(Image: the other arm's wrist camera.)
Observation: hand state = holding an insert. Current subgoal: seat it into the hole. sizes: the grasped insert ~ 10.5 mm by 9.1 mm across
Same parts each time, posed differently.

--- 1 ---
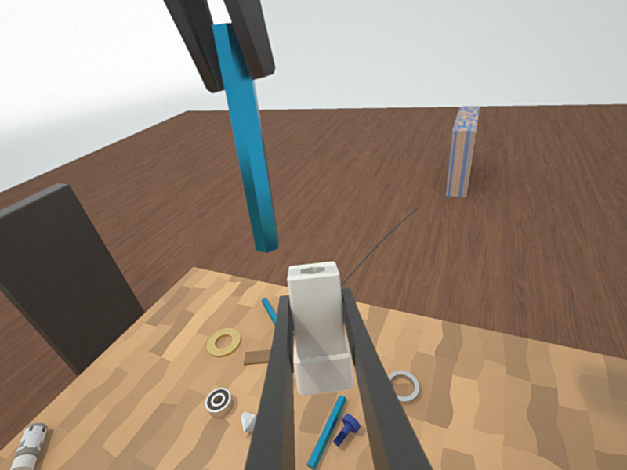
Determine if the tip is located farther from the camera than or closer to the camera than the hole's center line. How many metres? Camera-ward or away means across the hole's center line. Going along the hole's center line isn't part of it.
0.0012 m closer
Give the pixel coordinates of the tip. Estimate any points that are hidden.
[267, 246]

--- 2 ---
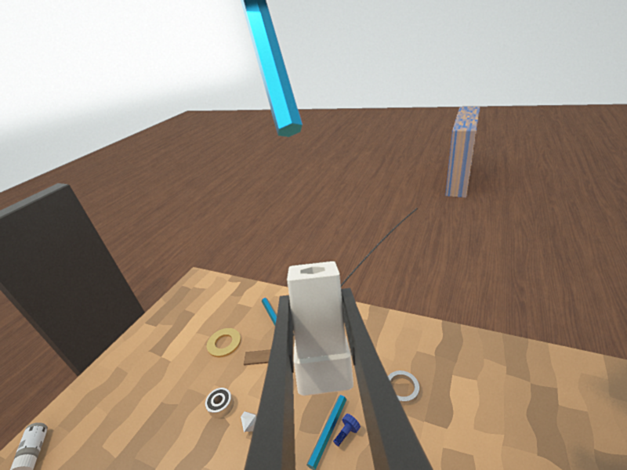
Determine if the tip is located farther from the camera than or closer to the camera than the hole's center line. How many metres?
0.0039 m closer
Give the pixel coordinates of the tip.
[290, 130]

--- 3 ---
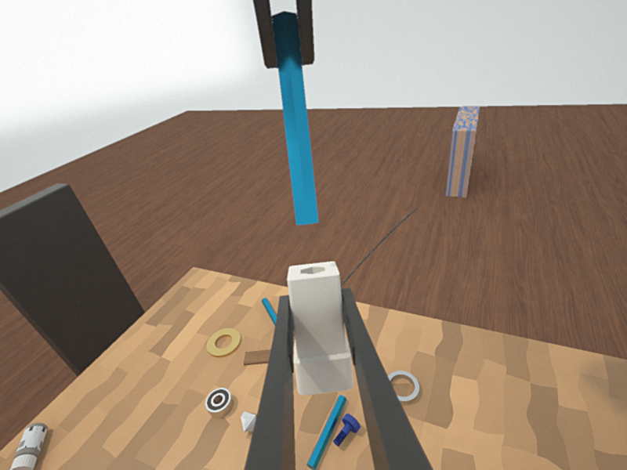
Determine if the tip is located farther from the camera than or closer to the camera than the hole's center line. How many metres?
0.0000 m
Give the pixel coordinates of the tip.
[307, 222]
